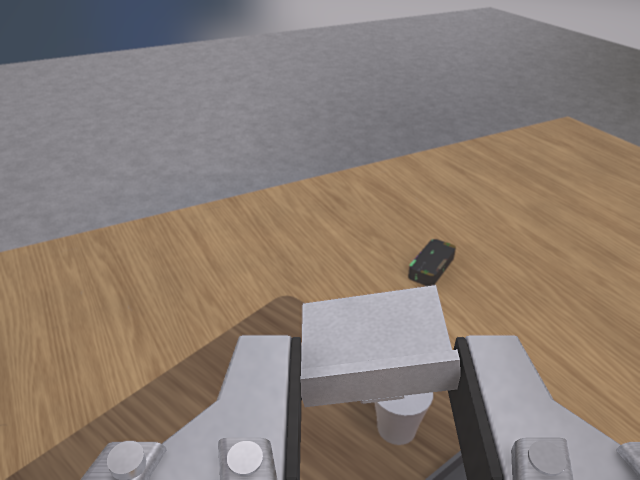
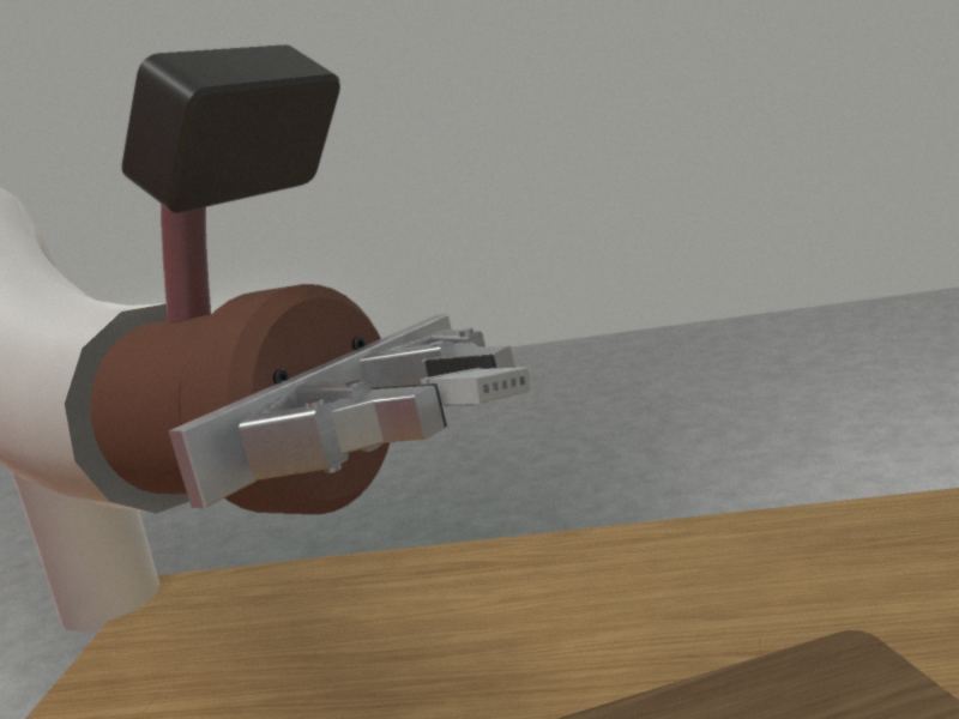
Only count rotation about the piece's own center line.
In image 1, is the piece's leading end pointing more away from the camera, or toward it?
away
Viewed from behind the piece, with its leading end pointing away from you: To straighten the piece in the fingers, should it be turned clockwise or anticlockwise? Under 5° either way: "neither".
clockwise
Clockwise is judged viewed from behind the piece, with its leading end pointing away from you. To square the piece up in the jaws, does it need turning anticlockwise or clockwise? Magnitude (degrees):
10.9° clockwise
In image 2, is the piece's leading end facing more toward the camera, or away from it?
toward
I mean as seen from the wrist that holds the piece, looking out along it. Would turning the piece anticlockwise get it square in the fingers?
no
